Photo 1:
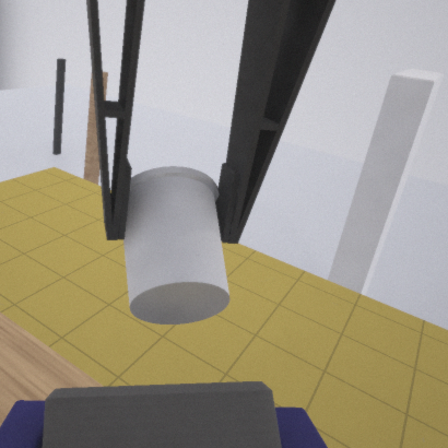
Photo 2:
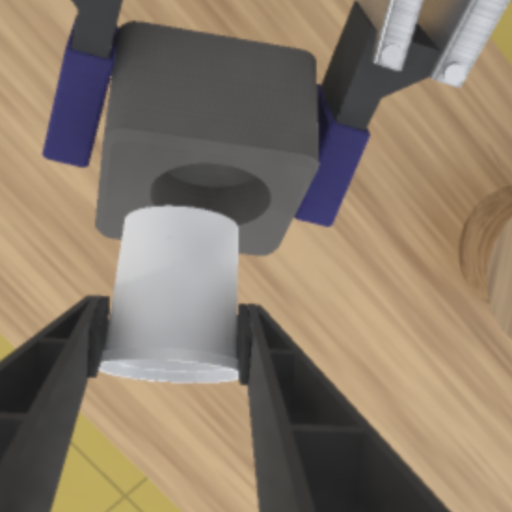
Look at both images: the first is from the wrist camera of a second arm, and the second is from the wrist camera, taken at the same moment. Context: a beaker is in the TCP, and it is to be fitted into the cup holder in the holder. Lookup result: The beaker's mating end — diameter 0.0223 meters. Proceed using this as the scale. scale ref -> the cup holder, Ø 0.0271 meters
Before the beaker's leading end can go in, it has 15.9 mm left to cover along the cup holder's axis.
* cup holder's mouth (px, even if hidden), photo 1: [145, 389]
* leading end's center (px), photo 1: [179, 305]
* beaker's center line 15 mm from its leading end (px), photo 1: [172, 246]
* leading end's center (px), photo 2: [182, 225]
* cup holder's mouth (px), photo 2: [210, 197]
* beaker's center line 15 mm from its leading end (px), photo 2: [175, 299]
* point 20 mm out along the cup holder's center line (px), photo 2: [206, 277]
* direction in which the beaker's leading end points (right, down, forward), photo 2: [0.04, -0.95, 0.31]
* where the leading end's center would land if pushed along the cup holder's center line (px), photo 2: [186, 159]
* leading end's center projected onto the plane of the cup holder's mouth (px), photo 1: [185, 384]
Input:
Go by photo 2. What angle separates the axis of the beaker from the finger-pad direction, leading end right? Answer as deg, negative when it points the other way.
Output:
+1
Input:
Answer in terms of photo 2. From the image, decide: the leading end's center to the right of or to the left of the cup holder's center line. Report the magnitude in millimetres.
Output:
5.6 mm left
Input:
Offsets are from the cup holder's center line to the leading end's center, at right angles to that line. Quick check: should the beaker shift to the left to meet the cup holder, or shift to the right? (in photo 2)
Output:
It should shift to the right.
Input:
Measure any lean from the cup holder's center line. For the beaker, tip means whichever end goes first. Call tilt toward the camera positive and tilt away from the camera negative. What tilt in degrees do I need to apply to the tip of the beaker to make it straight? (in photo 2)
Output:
-12°
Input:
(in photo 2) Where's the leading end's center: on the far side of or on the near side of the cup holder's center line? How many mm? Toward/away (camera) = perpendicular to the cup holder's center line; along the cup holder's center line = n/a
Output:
14.3 mm to the near side
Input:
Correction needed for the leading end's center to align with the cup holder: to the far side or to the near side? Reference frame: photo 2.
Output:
far side
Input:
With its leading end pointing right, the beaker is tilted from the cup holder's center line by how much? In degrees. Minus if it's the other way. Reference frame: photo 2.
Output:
+1
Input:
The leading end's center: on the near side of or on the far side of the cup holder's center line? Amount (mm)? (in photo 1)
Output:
12.6 mm to the near side
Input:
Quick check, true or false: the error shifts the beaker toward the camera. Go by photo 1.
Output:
True
